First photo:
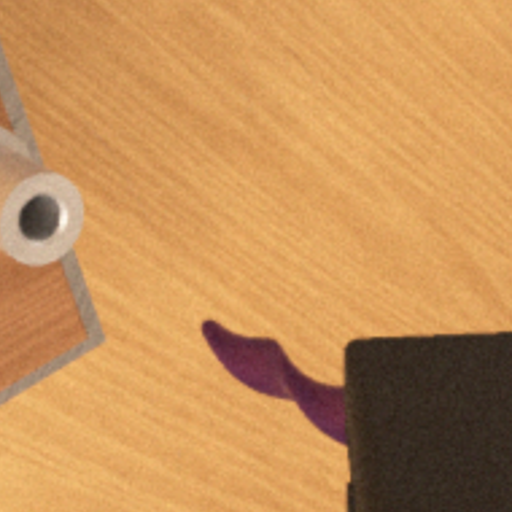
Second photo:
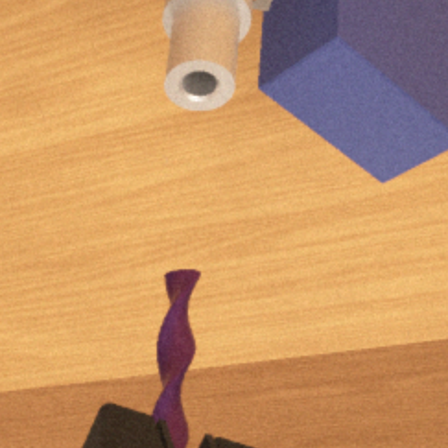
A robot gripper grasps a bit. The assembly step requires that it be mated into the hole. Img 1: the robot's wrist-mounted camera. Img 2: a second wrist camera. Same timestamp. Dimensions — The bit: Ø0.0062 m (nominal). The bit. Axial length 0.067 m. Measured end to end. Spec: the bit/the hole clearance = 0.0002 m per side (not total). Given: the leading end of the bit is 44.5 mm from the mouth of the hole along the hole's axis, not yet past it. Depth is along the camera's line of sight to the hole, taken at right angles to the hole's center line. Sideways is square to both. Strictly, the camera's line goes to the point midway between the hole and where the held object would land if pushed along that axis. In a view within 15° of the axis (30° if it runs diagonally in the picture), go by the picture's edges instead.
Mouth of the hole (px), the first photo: (42, 219)
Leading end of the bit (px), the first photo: (217, 336)
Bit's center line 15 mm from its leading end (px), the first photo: (295, 383)
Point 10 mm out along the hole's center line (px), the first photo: (79, 241)
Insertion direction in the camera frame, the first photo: [-0.58, -0.39, 0.72]
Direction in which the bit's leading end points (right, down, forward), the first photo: [-0.57, -0.38, 0.73]
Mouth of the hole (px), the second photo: (199, 86)
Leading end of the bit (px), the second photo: (182, 274)
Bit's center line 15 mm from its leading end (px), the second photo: (175, 351)
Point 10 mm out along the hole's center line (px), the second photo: (195, 125)
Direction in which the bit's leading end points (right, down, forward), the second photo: [0.17, -0.84, 0.52]
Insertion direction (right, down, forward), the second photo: [0.18, -0.84, 0.51]
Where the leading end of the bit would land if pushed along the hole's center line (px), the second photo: (203, 79)
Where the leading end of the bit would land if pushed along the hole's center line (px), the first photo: (30, 224)
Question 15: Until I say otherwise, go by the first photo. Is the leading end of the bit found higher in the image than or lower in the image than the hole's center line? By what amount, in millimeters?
Lower, 1.3 mm
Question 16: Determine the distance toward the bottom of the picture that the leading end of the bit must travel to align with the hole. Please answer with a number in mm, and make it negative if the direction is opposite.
-1.3
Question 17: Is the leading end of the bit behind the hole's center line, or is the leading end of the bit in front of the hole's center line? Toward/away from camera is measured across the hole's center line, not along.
In front
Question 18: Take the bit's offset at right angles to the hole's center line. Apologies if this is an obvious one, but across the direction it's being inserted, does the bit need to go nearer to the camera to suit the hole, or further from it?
further
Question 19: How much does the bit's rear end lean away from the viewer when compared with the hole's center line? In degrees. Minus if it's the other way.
-1
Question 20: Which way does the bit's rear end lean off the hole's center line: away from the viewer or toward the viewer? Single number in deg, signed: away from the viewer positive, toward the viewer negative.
-1
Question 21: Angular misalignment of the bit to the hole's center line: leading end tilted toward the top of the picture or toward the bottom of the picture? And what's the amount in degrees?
0°
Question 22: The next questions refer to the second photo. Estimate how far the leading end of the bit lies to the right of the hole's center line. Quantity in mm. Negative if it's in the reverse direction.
+0.6
